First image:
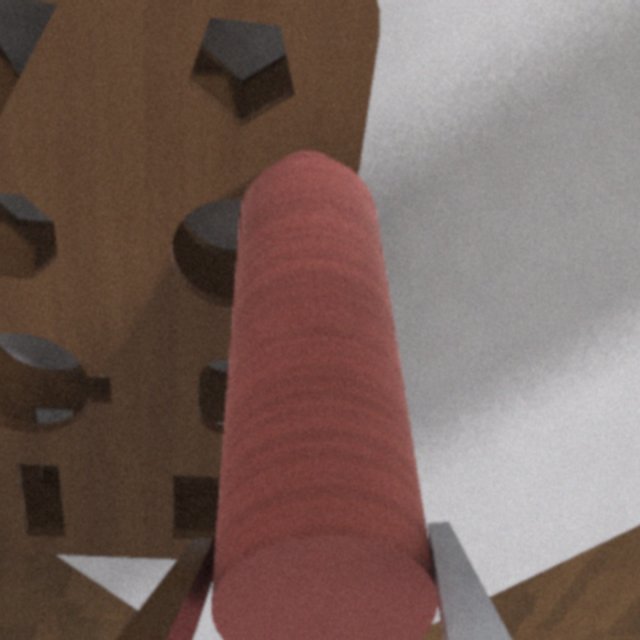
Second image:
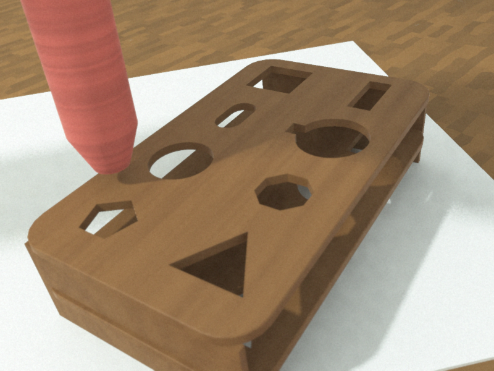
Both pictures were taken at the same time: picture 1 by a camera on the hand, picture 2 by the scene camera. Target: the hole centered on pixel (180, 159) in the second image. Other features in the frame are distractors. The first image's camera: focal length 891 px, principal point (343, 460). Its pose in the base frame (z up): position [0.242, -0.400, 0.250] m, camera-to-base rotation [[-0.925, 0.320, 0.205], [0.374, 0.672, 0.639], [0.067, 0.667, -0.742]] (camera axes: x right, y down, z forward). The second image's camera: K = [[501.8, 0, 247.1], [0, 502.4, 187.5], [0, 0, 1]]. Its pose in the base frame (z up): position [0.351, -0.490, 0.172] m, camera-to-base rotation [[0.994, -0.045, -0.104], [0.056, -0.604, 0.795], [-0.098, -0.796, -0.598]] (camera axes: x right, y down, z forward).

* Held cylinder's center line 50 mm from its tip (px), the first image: (312, 306)
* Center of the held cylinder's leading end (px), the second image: (112, 163)
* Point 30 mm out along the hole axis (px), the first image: (228, 322)
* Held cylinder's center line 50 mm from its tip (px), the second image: (80, 51)
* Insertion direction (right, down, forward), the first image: [-0.07, -0.67, 0.74]
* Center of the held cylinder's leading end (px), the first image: (307, 184)
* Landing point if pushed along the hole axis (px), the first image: (305, 167)
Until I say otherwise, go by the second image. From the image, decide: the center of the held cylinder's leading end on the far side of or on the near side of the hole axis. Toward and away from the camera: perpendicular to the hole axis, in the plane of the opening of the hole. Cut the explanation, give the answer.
Near side
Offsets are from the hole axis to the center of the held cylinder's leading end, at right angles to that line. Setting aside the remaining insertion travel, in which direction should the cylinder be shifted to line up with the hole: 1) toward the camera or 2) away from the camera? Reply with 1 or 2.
2
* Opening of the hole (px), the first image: (232, 256)
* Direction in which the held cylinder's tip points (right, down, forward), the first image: [-0.05, -0.68, 0.73]
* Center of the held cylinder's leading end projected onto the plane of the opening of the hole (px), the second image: (117, 180)
